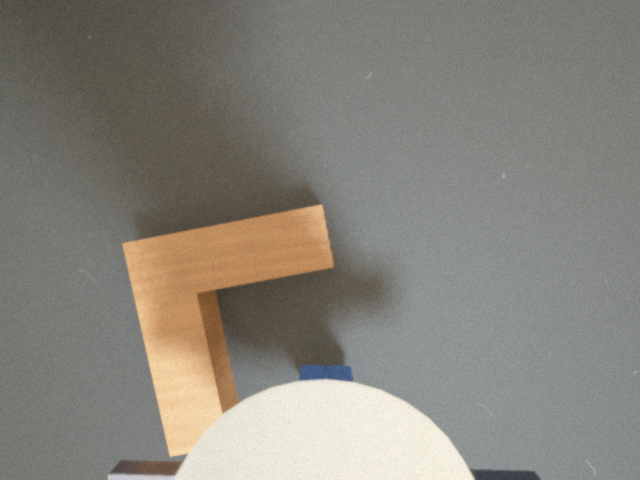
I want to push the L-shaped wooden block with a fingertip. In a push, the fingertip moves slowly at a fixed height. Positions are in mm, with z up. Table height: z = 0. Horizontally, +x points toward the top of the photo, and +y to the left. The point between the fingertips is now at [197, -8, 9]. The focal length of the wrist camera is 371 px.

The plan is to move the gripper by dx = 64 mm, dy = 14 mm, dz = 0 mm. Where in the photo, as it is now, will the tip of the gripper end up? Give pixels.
[293, 230]

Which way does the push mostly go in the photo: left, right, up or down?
up

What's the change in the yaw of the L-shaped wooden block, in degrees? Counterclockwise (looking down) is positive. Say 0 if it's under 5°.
22
